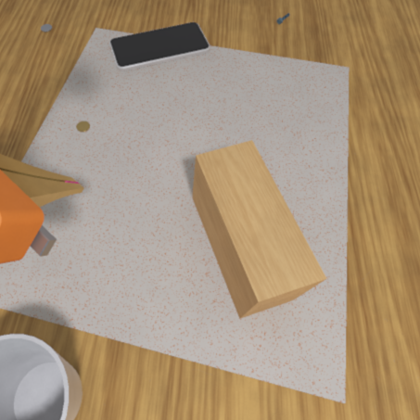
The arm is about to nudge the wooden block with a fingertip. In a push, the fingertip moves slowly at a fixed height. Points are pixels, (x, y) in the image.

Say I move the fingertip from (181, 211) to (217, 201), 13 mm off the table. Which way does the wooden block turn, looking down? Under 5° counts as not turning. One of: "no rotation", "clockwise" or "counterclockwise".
clockwise
